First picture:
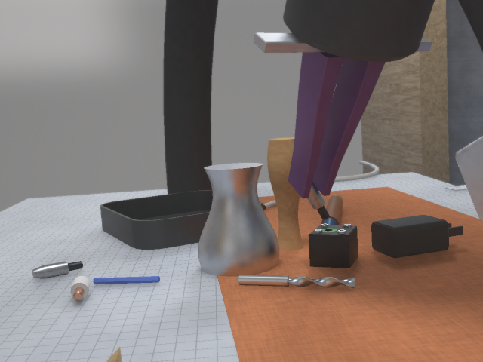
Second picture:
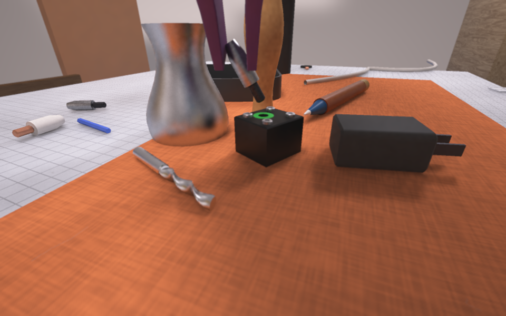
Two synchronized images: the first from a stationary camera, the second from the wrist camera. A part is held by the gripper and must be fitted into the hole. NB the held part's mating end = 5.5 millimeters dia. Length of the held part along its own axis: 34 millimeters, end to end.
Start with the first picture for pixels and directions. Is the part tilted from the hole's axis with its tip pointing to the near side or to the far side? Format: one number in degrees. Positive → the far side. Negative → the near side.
17
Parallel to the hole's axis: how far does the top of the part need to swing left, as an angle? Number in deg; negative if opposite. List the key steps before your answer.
Tip at (326, 218)
20 mm back along its center line: (312, 194)
If it were straight, that would be at (325, 189)
The difference has a component of 12.4 px left
At about 1.51 px/mm, that's 12.4 / 1.51 = 8.2 mm
Its top leans asin(8.2 / 20) = 24° that way, so its tip points right
Final answer: -24
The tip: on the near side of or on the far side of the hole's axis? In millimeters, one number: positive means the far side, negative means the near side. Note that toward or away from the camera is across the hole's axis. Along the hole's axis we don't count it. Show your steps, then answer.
The first picture: tip at (326, 218), hole at (328, 230)
The second picture: tip at (261, 100), hole at (263, 115)
Let g be the gap along the axis, d the offset away from the first picture's camera, and s the offset to the right in the first picture
s ≈ -0.9 mm
In the first picture it looks 8.0 mm out along the axis: 0.98 g + 0.21 d = 8.0
In the second picture it looks -1.1 mm across the axis (right is positive): 0.54 d + 0.84 s = -1.1
Solving: g = 8.3 mm, d = -0.6 mm
Final answer: -0.6
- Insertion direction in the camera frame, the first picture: [0.06, 0.99, 0.12]
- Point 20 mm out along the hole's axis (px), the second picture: (263, 79)
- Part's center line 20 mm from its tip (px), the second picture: (243, 67)
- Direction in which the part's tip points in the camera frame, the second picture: [0.49, 0.78, 0.38]
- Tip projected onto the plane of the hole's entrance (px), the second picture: (261, 115)
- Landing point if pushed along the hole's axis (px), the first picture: (327, 230)
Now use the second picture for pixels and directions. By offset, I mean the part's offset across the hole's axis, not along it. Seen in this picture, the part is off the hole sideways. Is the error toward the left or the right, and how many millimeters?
Toward the left, 1.1 mm
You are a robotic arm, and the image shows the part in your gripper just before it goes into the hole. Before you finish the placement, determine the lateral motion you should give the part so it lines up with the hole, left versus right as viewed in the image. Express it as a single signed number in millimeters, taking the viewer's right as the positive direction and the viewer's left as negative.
+1.1 mm
